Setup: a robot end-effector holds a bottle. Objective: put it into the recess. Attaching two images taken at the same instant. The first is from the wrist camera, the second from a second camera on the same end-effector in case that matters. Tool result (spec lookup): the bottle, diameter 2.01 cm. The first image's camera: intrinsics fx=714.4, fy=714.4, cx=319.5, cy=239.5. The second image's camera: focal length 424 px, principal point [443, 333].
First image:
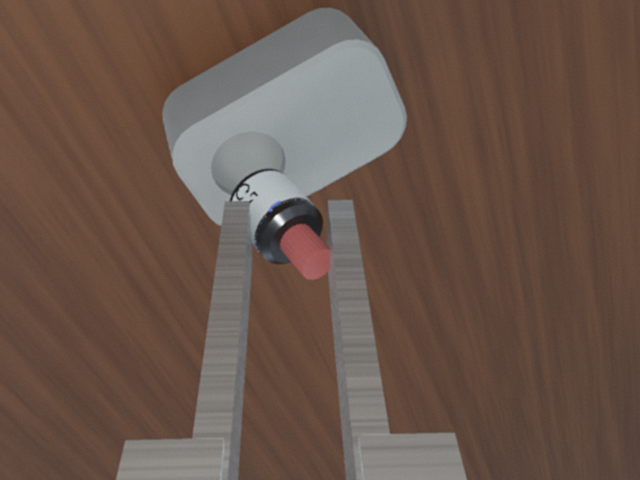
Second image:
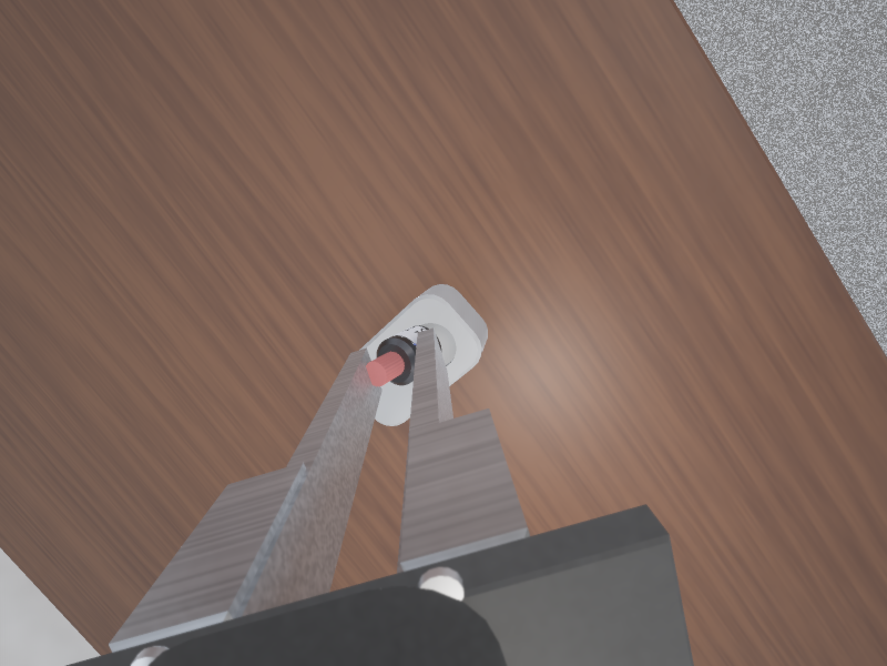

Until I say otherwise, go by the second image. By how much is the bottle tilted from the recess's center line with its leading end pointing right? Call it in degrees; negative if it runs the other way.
16.0

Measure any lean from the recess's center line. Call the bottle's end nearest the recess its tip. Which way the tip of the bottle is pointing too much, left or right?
It points too much to the right.

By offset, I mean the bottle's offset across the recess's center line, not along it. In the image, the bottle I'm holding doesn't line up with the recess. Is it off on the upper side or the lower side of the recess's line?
upper

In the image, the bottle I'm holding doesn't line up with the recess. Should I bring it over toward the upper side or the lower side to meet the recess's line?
lower

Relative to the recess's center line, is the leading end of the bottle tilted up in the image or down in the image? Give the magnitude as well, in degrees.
Up, 1.1°

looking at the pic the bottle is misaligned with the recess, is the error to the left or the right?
to the left

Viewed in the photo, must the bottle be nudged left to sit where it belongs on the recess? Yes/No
No

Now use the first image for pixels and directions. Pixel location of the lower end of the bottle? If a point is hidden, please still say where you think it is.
[256, 194]

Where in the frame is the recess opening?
[248, 165]

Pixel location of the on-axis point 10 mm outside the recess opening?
[255, 182]

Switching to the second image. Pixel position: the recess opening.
[431, 346]

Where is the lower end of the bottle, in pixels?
[423, 346]

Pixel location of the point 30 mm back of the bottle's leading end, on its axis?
[384, 369]

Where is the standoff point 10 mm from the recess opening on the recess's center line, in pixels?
[426, 353]

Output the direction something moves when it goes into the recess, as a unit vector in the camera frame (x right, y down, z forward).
[0.20, -0.27, 0.94]

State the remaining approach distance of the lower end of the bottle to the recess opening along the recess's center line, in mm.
10.7 mm

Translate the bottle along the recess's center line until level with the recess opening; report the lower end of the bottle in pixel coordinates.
[429, 339]

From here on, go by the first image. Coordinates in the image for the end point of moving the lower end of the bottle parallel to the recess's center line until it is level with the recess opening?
[249, 176]

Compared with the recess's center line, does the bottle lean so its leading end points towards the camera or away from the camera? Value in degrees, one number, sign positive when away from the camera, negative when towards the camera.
-8.0

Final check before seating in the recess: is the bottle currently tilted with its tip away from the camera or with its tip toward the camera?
It is tilted with its tip 8.0° toward the camera.
